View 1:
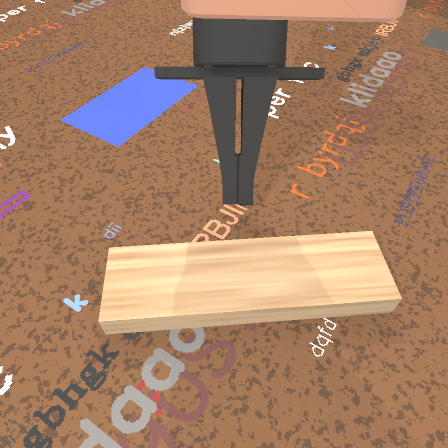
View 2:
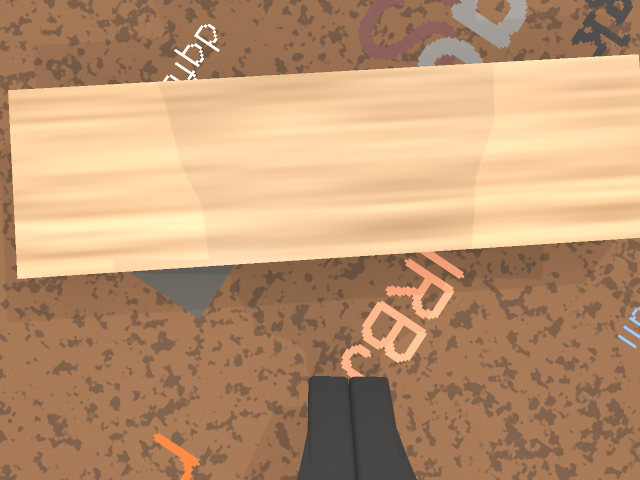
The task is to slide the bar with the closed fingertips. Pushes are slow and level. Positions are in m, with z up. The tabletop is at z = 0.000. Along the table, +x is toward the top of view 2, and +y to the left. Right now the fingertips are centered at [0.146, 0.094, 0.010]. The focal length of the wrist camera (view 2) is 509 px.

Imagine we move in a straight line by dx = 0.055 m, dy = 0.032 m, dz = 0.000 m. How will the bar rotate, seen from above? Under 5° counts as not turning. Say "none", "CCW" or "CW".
CW

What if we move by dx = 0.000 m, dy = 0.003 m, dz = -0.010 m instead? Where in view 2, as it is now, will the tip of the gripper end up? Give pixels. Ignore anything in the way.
[333, 383]

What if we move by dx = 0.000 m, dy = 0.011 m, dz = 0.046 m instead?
[295, 477]
